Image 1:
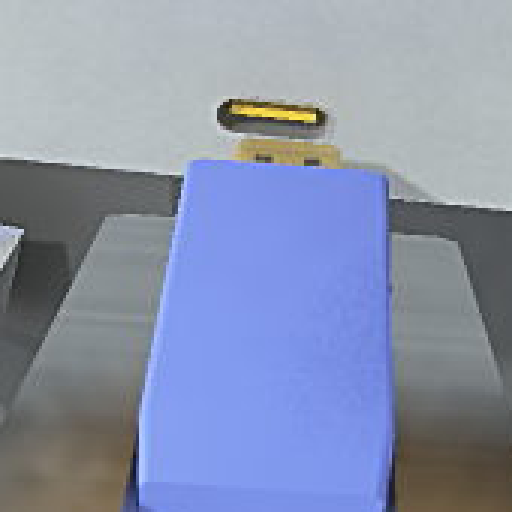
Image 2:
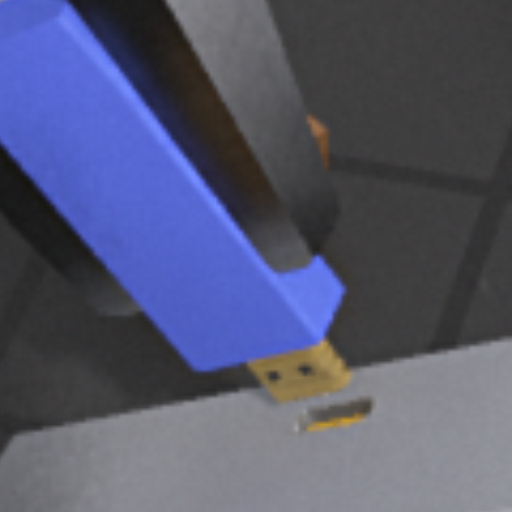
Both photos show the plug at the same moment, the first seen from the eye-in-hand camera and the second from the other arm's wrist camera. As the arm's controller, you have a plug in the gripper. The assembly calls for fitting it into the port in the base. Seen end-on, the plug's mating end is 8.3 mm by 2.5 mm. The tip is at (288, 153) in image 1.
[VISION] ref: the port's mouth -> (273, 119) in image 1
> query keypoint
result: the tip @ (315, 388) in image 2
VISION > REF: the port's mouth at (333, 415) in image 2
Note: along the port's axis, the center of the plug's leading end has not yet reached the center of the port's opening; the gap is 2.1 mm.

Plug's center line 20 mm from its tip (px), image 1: (277, 299)
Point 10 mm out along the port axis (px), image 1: (266, 195)
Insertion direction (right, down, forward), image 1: [0.01, -0.49, 0.87]
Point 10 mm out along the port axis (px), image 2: (273, 328)
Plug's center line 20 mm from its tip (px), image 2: (182, 224)
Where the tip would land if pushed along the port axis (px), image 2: (327, 406)
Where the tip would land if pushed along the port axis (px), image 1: (289, 137)
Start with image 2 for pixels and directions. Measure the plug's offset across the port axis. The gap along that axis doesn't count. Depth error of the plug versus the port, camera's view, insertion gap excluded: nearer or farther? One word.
farther
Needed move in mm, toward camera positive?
2.1 mm
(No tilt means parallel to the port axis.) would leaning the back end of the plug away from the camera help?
yes
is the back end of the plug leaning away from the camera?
no
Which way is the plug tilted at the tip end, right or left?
Right
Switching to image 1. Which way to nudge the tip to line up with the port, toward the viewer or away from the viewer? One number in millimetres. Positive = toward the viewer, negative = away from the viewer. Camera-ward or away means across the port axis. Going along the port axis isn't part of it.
+1.5
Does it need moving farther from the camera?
No.
